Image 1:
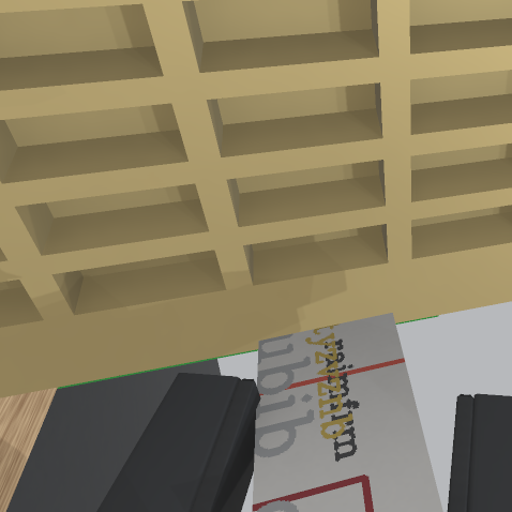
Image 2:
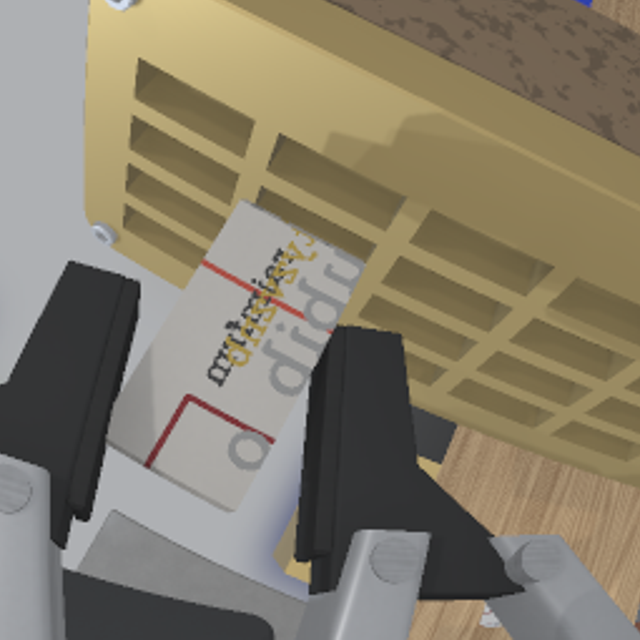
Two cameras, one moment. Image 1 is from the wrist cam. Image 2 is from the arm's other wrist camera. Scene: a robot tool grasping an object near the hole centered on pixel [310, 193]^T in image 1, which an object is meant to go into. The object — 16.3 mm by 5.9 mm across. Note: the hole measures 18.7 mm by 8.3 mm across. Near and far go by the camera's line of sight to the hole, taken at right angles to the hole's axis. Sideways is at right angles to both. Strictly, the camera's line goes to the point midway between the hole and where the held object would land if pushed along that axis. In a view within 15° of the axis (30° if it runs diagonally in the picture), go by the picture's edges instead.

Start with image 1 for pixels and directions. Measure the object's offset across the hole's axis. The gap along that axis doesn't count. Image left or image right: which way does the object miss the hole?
Image right
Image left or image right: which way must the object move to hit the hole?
Image left
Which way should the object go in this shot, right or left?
It should go left.
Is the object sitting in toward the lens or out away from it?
out
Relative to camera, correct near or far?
Near
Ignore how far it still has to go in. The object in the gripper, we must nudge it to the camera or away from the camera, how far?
To the camera, 14.5 mm.
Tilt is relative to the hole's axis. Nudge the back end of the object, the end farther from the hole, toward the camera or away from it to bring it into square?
Away from it
